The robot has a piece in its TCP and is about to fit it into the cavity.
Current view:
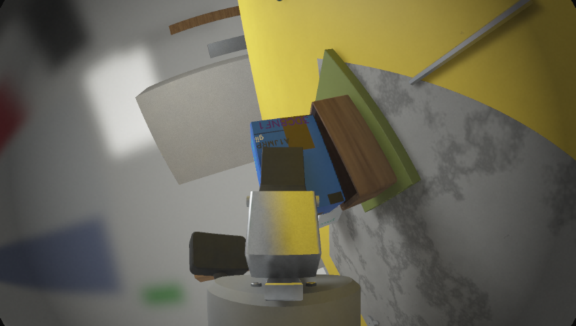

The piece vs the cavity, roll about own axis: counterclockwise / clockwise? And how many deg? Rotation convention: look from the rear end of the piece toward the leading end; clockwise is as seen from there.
0.0°
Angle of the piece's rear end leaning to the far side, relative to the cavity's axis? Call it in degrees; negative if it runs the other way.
-4.1
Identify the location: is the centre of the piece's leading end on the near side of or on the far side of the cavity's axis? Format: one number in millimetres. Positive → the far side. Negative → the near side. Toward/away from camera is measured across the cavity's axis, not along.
0
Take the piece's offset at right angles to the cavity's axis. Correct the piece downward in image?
No
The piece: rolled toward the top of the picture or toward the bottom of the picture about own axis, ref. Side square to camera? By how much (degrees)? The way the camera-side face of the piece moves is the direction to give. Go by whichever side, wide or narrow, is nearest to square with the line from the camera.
Up, 22.9°
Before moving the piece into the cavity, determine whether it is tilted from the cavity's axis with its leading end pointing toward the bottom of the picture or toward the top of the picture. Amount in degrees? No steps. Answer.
Down, 6.5°
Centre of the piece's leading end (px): (322, 163)
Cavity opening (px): (328, 157)
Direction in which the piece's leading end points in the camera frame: [0.96, -0.17, 0.22]
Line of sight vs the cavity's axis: 69.5°
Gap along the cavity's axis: 5 mm
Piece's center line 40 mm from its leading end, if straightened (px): (261, 182)
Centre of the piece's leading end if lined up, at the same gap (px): (321, 159)
